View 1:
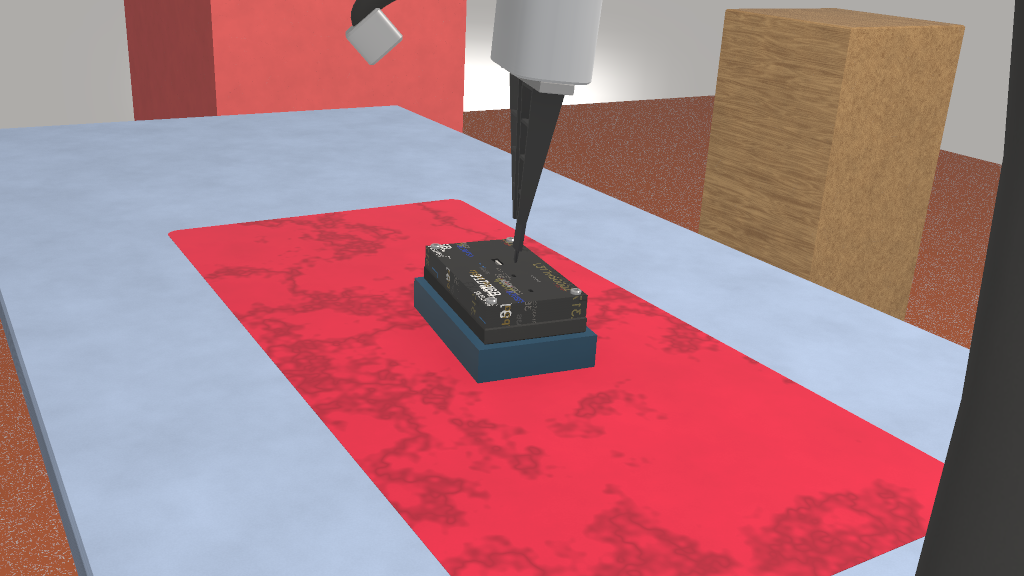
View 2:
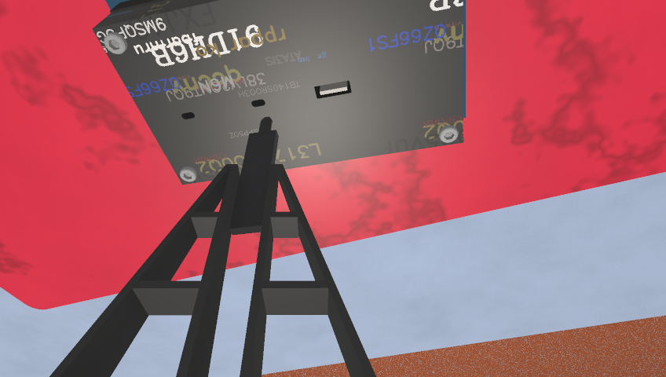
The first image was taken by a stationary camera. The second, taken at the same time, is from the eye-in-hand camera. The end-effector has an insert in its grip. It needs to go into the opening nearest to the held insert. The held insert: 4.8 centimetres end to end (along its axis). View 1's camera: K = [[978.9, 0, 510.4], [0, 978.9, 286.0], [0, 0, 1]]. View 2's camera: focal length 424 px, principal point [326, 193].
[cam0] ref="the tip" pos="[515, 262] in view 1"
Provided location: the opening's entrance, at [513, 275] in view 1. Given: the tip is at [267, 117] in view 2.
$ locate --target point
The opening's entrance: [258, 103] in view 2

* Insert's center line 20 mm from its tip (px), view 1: [519, 232]
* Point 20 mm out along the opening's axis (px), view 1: [515, 245]
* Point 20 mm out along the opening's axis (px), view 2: [248, 135]
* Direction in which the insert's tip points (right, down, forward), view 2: [0.02, -0.74, 0.67]
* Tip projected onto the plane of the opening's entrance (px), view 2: [269, 106]
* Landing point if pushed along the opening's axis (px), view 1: [514, 273]

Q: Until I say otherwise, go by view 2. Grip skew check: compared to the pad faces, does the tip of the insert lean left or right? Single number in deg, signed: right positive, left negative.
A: 1

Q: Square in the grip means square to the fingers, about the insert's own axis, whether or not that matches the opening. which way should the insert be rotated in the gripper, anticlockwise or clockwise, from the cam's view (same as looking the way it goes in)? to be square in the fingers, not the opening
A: clockwise

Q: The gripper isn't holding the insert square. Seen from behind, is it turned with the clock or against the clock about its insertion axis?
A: It's turned against the clock.

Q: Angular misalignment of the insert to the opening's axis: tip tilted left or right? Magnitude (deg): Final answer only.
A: Left, 3°

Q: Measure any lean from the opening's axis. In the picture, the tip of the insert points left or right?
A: left

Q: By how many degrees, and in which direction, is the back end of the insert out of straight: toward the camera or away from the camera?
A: 5°, away from the camera

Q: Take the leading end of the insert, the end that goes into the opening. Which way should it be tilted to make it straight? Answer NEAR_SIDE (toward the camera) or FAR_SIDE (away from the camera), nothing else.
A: FAR_SIDE

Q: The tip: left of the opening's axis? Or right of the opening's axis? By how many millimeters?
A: Right, 4.2 mm

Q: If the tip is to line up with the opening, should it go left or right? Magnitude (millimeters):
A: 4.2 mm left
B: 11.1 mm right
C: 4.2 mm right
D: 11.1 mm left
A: A

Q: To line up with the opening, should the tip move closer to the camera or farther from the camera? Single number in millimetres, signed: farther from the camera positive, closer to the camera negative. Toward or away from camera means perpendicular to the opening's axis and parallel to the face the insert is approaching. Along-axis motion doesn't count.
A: 0.0

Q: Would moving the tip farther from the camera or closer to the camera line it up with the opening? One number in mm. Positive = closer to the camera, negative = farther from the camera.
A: 0.0
